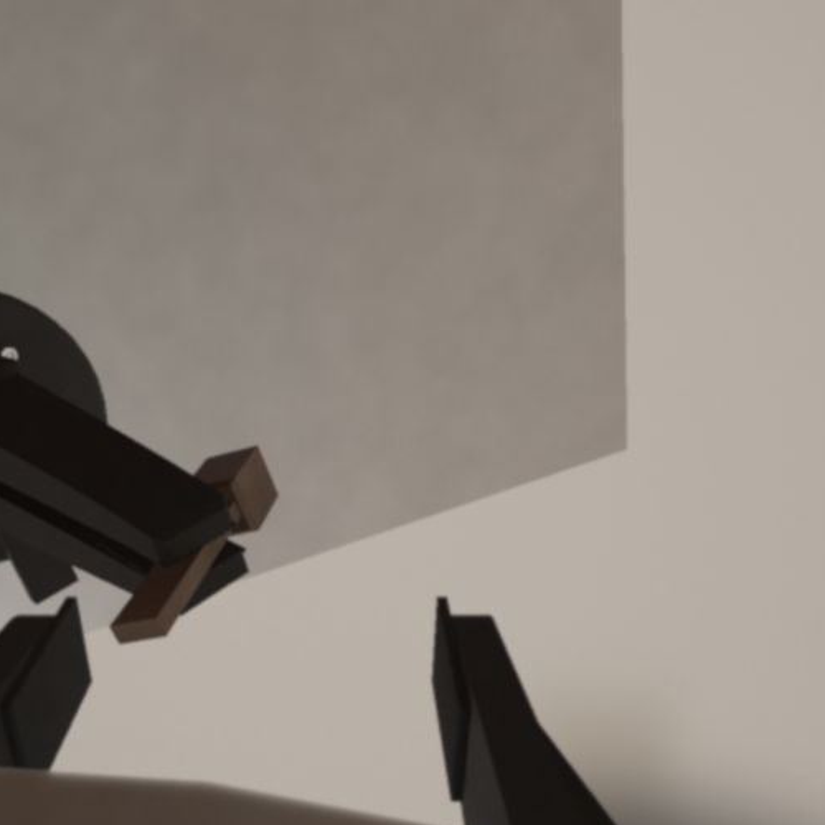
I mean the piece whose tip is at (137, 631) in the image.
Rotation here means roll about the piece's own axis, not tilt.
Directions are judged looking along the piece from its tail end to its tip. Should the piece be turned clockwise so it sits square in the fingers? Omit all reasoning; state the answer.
No
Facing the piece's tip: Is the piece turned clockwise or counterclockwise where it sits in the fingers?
Counterclockwise
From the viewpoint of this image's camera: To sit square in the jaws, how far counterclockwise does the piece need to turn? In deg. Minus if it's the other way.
-8
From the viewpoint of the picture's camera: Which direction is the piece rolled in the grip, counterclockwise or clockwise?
Counterclockwise
